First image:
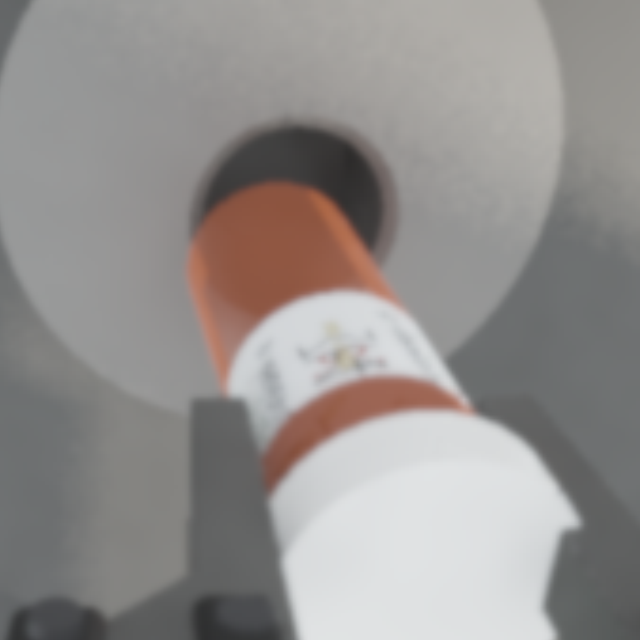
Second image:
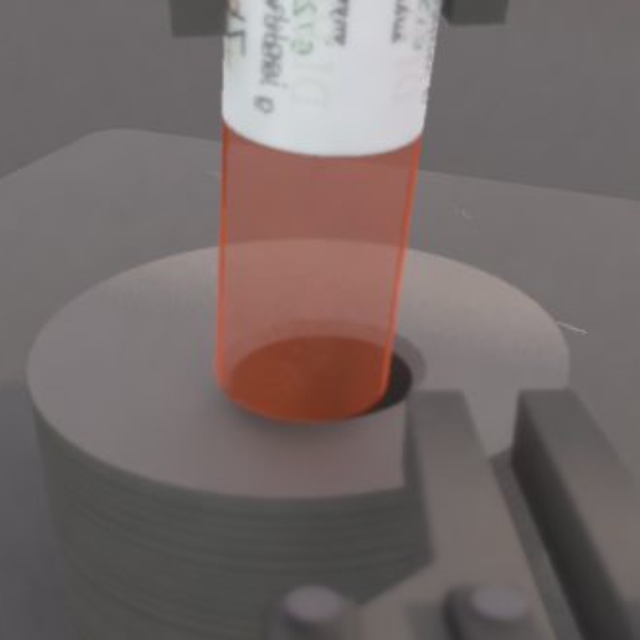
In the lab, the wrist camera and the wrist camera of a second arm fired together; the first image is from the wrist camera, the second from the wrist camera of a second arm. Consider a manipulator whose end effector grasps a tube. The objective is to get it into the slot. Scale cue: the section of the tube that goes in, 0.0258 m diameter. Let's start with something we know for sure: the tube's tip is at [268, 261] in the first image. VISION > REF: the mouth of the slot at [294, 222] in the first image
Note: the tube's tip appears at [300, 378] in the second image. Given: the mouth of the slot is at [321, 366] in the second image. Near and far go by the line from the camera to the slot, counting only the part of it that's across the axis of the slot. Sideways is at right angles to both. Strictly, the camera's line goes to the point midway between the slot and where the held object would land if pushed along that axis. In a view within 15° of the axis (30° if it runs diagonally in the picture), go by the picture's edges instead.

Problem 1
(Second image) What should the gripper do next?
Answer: Tilt the tube's back end 5 degrees left and 4 degrees away from the camera, pivoting on its leading end. Move the tube 3.2 mm right and 6.1 mm away from the camera. Then push it straight in.
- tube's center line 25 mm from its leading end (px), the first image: [303, 333]
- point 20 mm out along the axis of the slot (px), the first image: [313, 265]
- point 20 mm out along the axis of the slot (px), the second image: [321, 245]
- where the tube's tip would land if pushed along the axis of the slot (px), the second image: [300, 385]
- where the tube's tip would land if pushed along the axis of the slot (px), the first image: [267, 259]
